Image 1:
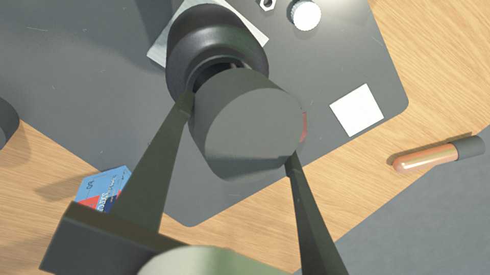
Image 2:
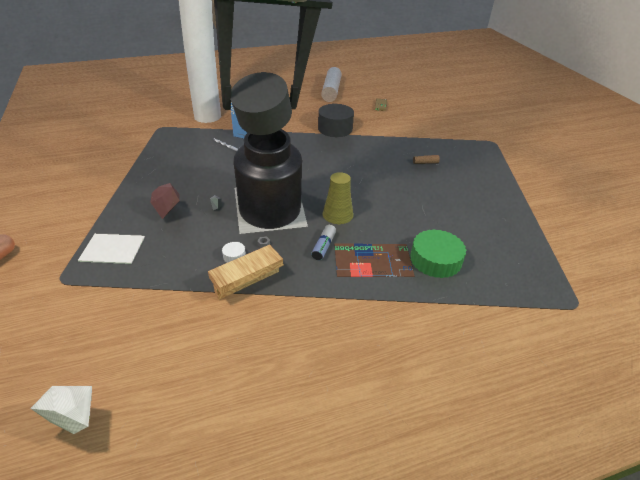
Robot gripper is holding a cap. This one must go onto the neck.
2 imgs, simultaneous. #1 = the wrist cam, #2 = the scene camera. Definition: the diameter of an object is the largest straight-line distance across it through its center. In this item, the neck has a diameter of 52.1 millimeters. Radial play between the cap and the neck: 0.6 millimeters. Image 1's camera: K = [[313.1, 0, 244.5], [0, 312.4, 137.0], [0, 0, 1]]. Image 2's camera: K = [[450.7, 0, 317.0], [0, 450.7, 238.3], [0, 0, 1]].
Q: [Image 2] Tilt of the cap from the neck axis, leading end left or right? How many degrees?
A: 9 degrees right
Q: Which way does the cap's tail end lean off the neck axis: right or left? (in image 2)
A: Left
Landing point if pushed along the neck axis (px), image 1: [226, 92]
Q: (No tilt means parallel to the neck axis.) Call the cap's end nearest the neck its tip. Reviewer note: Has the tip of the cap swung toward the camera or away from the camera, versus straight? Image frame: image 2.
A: The tip has swung 10° away from the camera.
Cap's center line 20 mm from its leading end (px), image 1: [248, 129]
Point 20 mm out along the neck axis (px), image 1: [227, 105]
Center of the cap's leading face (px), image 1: [234, 113]
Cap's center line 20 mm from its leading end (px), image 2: [260, 100]
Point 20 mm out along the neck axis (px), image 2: [266, 123]
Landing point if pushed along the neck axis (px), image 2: [265, 139]
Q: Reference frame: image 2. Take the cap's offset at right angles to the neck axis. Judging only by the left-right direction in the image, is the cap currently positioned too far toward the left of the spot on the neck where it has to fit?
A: Yes
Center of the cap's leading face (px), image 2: [264, 114]
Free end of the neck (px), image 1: [223, 92]
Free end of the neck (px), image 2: [267, 138]
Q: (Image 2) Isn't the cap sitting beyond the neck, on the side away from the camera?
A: No
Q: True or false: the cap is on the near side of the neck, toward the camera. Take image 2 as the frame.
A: True
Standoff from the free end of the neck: 31 mm
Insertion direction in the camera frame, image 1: [-0.19, -0.54, 0.82]
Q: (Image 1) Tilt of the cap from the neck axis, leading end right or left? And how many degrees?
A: 13 degrees left
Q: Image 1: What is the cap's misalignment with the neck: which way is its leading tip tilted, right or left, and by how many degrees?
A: Left, 13 degrees
